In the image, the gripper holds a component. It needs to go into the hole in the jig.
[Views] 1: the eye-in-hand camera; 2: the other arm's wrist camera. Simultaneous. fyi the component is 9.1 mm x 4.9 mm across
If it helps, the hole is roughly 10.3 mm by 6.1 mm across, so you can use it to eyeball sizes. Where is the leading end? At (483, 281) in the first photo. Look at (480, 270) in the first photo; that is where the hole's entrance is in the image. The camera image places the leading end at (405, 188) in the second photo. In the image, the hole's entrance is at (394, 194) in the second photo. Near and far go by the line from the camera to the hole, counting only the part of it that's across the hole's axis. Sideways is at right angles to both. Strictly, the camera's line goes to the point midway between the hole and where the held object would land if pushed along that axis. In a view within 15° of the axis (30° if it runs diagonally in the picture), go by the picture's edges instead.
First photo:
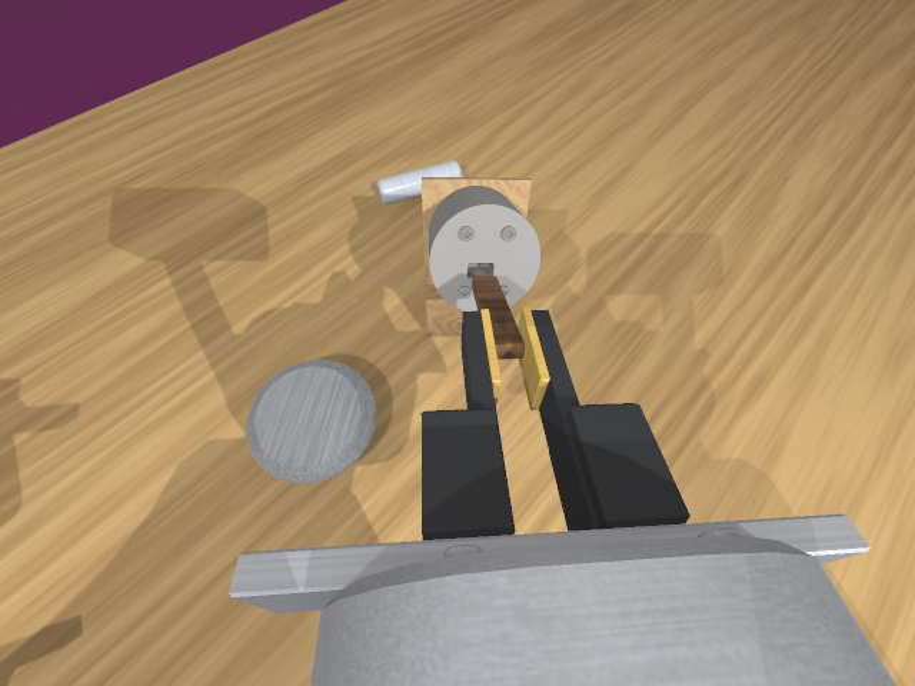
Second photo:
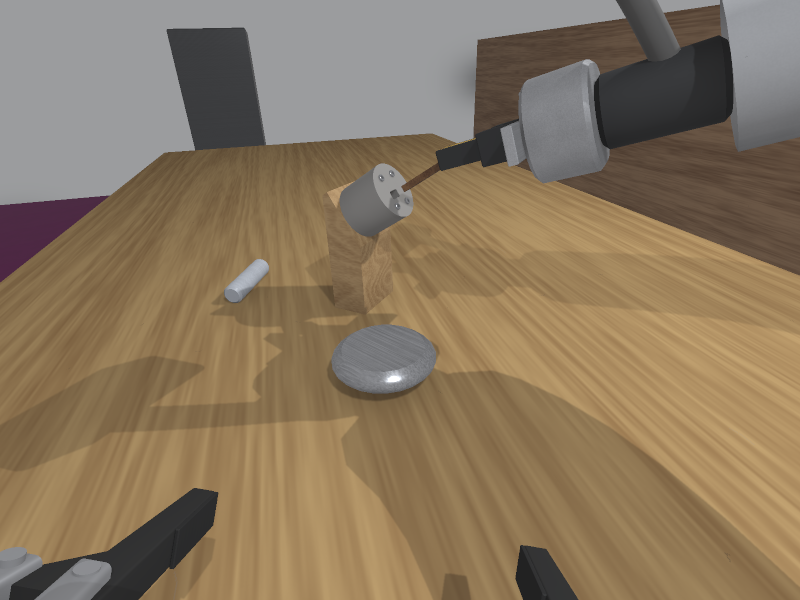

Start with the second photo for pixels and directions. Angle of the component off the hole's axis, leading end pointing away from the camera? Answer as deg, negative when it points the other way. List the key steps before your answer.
Leading end at (405, 188)
30 mm back along its center line: (436, 168)
If it were straight, that would be at (436, 168)
The difference has a component of 0.0 px further from the camera
At about 0.64 px/mm, that's 0.0 / 0.64 = 0.0 mm
Its back end leans asin(0.0 / 30) = 0° that way
Answer: 0

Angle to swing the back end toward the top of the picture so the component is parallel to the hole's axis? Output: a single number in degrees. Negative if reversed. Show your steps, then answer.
Leading end at (405, 188)
30 mm back along its center line: (436, 168)
If it were straight, that would be at (436, 168)
The difference has a component of 0.0 px toward the bottom of the picture
At about 1.46 px/mm, that's 0.0 / 1.46 = 0.0 mm
Its back end leans asin(0.0 / 30) = 0° that way
Answer: 0

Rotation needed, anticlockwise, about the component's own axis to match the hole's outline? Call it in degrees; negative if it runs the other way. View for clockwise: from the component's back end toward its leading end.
0
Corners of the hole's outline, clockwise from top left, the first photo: (468, 263), (494, 263), (493, 278), (467, 278)
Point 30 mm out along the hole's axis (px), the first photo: (492, 304)
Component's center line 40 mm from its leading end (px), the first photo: (502, 336)
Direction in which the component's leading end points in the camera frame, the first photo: [-0.08, -0.56, 0.82]
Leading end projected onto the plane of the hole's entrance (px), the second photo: (395, 194)
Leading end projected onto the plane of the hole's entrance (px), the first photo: (480, 271)
